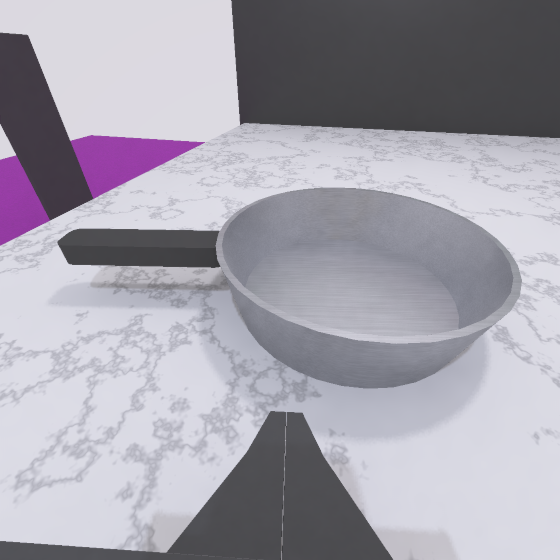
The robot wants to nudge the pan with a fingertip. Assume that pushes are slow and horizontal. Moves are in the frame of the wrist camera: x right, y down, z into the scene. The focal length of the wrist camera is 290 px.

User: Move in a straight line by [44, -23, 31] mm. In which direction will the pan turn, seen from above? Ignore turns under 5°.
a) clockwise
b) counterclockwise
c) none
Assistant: b

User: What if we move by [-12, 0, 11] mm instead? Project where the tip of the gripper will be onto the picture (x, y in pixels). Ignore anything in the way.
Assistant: [256, 408]
